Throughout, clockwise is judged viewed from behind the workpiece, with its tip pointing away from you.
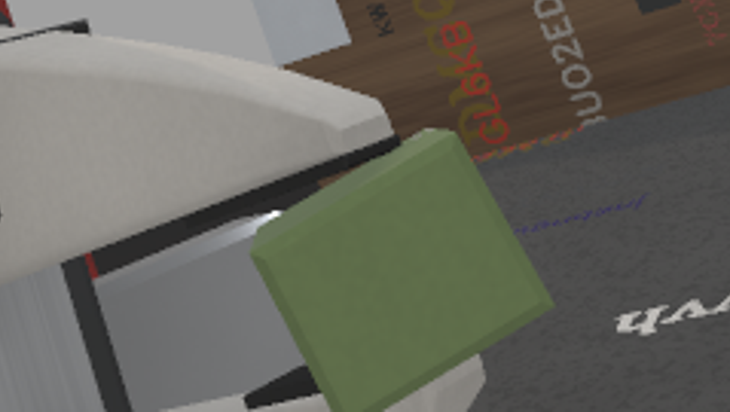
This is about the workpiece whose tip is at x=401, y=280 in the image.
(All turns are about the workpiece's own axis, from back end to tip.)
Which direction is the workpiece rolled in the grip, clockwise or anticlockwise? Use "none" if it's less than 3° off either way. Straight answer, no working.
Clockwise
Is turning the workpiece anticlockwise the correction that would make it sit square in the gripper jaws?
Yes
